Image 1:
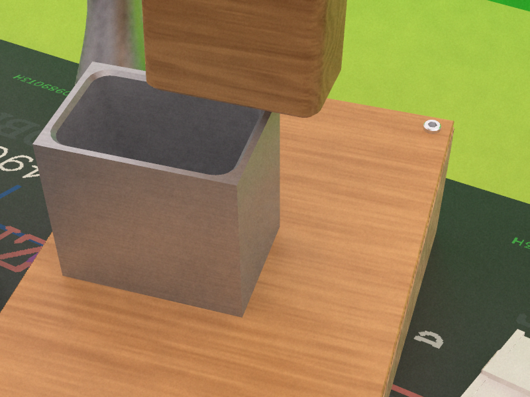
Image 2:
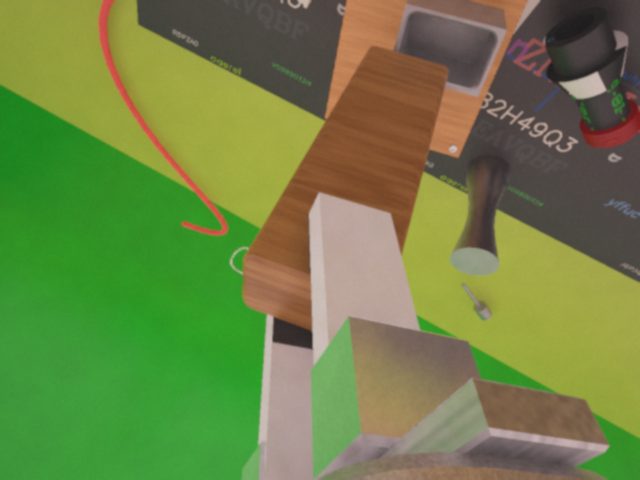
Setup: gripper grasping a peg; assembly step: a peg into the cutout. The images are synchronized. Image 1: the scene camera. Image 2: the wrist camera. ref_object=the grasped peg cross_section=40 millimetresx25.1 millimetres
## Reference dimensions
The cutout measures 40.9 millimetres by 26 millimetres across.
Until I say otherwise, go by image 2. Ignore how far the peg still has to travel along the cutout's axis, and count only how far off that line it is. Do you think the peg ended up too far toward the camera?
No

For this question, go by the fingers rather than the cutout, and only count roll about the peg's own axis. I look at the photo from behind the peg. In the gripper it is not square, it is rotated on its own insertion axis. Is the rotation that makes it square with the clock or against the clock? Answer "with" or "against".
with

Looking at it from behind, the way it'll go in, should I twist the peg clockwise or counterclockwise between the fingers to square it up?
clockwise

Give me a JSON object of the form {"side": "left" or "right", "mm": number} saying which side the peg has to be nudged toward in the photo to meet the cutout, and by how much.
{"side": "right", "mm": 14.1}

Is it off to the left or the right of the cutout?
left

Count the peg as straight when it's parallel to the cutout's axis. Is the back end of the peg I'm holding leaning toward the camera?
No.
